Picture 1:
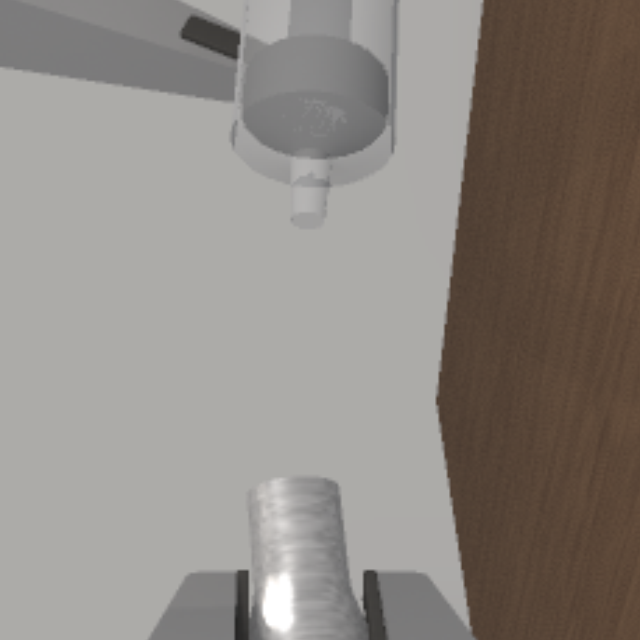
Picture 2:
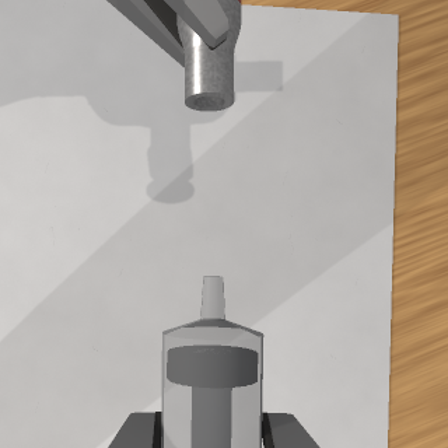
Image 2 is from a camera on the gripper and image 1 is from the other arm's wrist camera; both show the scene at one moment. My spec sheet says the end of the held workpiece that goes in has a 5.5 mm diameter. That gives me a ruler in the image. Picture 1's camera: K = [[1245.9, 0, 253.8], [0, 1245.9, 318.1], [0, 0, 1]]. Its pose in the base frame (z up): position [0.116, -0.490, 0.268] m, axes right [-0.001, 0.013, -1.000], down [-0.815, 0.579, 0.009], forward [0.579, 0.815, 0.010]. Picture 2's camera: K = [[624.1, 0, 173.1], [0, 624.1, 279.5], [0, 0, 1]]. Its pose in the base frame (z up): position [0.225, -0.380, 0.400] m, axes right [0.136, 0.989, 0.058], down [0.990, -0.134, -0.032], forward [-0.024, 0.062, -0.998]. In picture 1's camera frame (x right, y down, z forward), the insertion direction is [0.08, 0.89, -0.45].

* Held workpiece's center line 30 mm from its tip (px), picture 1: (318, 42)
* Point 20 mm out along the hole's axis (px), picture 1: (278, 340)
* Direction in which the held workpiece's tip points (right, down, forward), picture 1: [-0.07, 0.89, -0.46]
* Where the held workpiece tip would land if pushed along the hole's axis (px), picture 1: (338, 493)
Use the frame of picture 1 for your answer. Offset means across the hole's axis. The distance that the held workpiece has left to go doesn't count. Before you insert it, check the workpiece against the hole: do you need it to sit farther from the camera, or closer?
Closer
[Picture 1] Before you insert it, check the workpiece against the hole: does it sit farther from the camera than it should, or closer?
Farther
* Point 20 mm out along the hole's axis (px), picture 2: (209, 191)
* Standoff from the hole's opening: 37.9 mm
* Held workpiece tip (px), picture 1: (307, 220)
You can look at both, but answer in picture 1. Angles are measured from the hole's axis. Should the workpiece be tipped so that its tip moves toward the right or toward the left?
Its tip should move toward the right.
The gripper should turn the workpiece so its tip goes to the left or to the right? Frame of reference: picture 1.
So the tip goes to the right.
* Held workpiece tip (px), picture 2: (213, 276)
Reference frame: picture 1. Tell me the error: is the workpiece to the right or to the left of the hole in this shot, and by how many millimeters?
To the right, 5.3 millimeters
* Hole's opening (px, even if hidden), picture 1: (293, 492)
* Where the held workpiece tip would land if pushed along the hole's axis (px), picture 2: (213, 111)
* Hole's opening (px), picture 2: (209, 102)
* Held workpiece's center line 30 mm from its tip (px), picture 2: (211, 409)
